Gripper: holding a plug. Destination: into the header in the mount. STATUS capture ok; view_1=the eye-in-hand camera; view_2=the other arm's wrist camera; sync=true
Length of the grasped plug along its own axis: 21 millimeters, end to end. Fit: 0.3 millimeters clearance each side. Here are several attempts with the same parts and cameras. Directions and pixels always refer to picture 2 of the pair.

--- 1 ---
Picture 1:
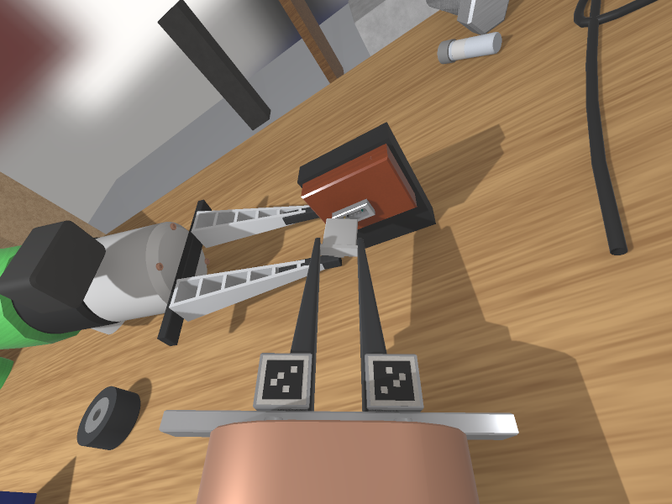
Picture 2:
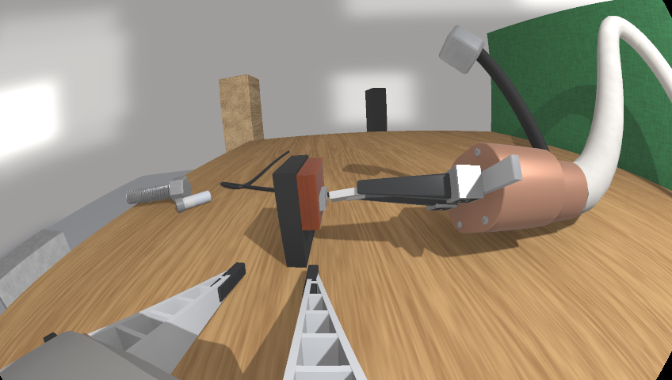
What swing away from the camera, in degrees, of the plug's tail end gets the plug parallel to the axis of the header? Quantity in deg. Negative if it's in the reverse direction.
+2

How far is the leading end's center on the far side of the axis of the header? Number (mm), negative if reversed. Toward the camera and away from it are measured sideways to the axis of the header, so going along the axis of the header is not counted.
-5.3

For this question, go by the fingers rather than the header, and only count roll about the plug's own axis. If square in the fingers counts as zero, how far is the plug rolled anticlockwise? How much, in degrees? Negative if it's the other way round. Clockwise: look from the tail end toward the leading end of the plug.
+2
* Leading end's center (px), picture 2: (330, 197)

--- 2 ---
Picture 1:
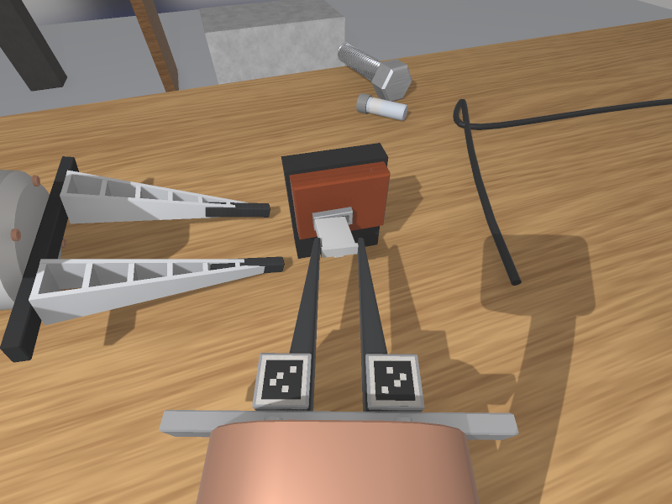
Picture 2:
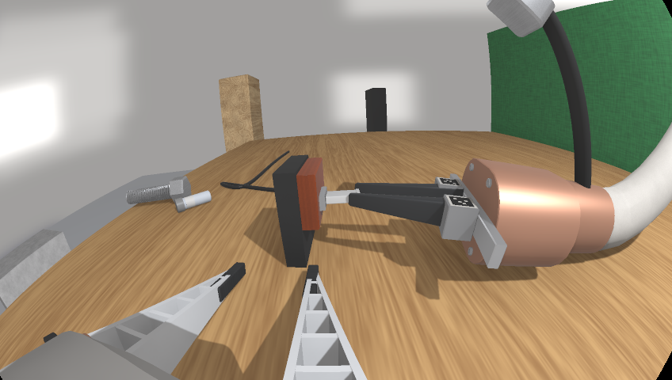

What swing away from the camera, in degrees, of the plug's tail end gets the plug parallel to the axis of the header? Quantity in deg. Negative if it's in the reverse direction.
0

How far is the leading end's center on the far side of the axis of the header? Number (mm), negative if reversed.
-2.2

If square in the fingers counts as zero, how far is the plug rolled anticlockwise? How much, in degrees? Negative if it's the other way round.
-6
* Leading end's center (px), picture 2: (326, 197)

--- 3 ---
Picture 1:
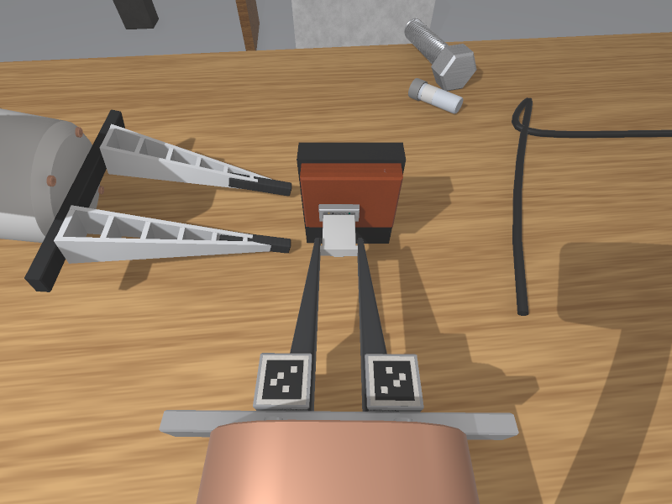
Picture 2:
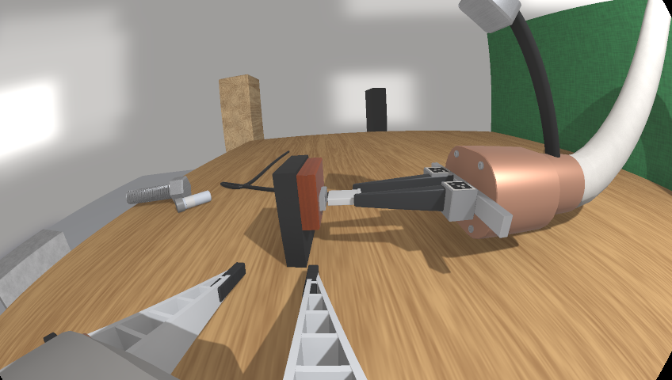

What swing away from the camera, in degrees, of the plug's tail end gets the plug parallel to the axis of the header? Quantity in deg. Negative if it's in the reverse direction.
0

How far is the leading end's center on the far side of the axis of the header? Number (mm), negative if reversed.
0.0

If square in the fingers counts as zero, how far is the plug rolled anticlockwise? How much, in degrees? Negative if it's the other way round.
0
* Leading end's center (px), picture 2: (328, 197)

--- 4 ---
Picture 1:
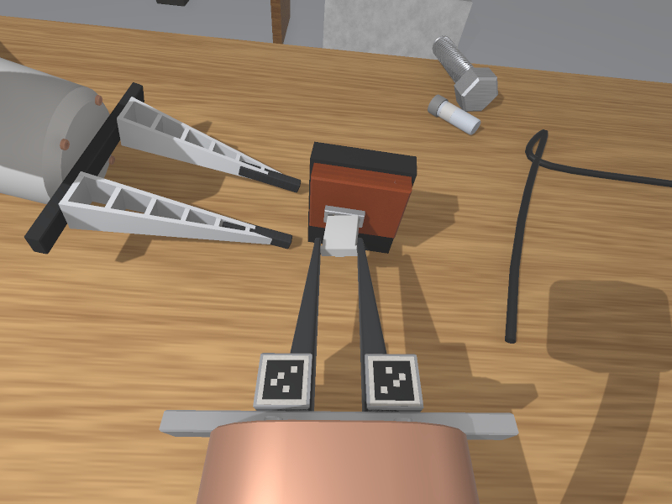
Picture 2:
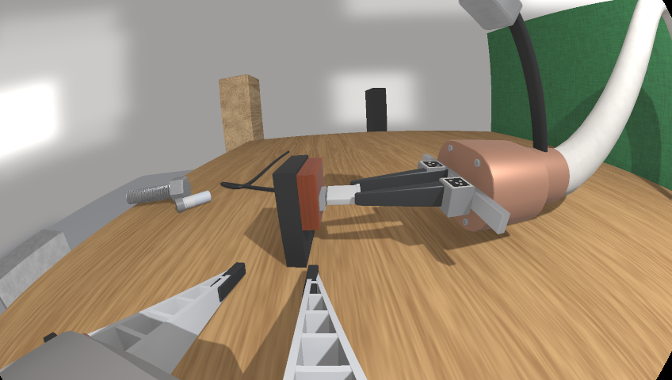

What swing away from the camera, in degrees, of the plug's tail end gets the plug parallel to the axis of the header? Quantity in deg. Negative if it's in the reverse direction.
0

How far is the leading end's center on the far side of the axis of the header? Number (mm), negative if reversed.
-0.8

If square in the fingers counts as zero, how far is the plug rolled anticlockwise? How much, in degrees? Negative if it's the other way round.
+9
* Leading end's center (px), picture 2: (327, 195)

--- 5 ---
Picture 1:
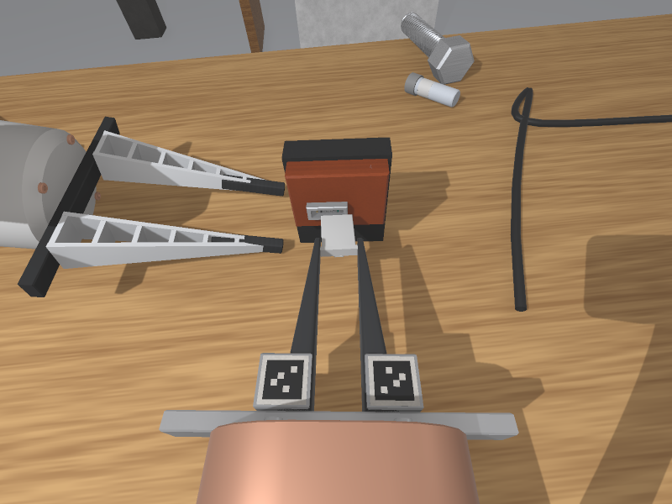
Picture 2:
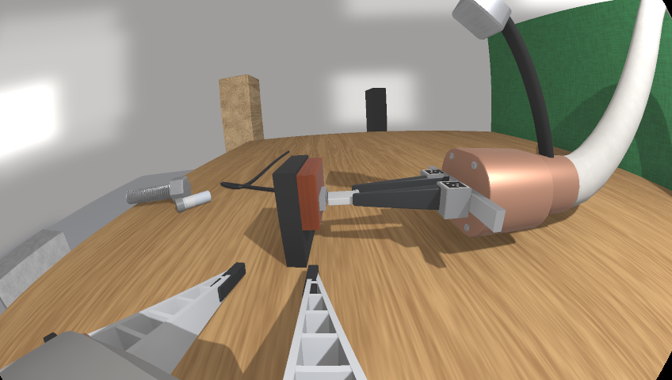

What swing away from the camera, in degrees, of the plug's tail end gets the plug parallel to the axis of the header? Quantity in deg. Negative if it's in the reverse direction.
-4

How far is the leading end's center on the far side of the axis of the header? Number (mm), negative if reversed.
+4.7

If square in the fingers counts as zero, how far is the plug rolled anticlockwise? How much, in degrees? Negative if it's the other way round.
0
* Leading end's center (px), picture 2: (327, 198)

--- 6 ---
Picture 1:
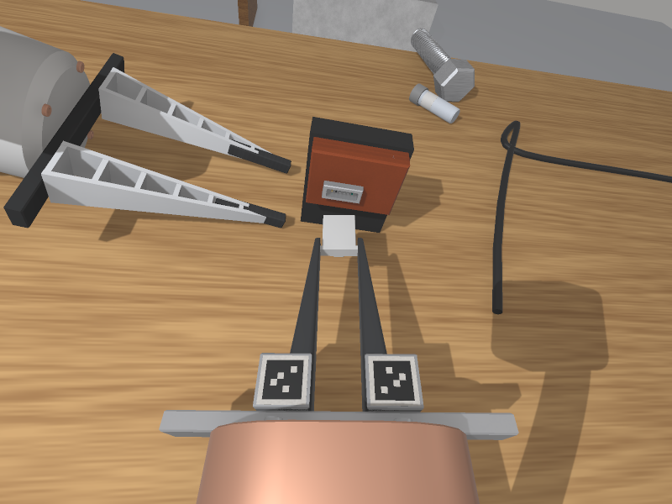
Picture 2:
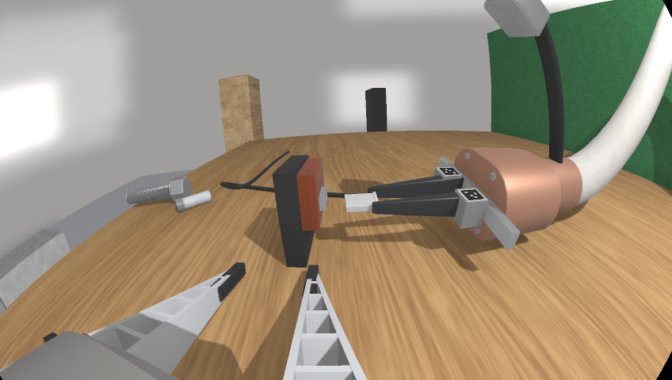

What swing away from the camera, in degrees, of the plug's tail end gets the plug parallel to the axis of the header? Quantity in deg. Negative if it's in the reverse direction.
-3

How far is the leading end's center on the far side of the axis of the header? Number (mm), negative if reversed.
+1.3

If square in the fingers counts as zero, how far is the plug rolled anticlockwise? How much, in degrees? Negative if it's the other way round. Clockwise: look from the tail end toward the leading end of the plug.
0
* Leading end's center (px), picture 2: (345, 203)
